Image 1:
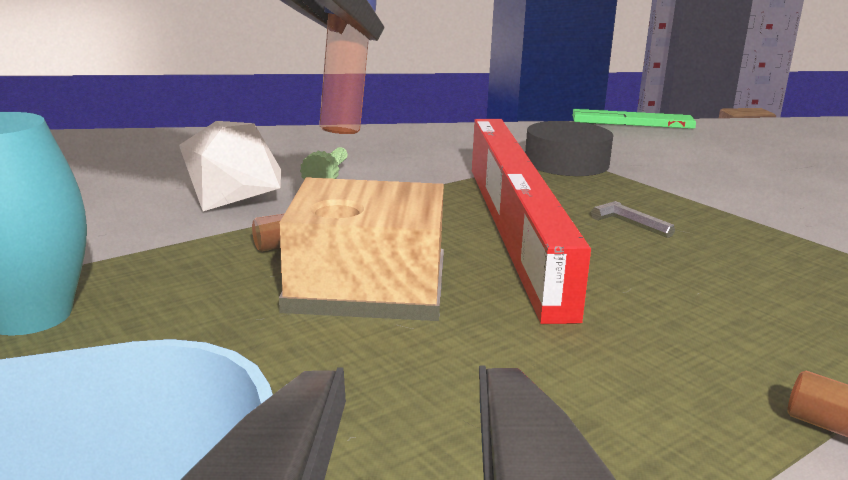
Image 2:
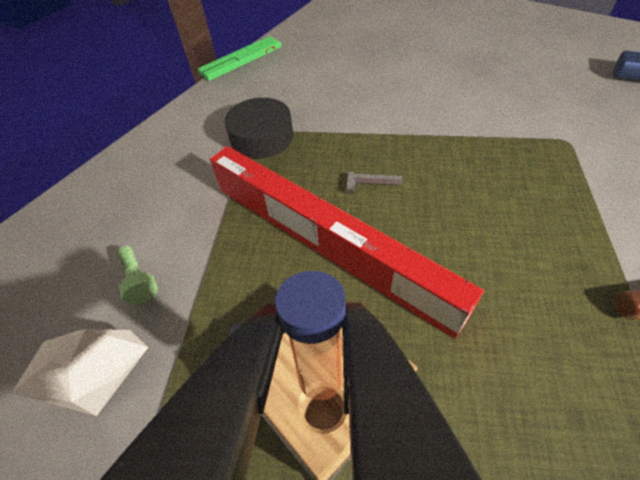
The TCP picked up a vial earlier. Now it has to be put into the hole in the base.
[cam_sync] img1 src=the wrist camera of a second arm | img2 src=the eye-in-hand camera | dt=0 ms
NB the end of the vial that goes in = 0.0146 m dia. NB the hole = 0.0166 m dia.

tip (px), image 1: [339, 130]
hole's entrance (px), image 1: [337, 208]
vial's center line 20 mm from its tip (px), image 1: [344, 74]
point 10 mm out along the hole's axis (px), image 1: [336, 182]
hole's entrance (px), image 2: [322, 406]
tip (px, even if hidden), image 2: [320, 380]
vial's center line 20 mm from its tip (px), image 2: [316, 351]
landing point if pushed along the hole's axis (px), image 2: [324, 403]
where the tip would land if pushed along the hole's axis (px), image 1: [340, 208]

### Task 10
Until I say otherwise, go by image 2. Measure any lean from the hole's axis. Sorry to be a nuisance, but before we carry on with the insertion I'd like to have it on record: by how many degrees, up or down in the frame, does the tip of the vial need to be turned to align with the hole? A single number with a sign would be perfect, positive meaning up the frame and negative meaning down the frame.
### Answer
+7.1°

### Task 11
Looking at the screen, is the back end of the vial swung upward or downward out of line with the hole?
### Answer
upward

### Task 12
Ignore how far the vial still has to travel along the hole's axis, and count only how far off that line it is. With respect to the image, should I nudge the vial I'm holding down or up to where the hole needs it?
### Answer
down

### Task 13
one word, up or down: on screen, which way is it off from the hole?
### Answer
up
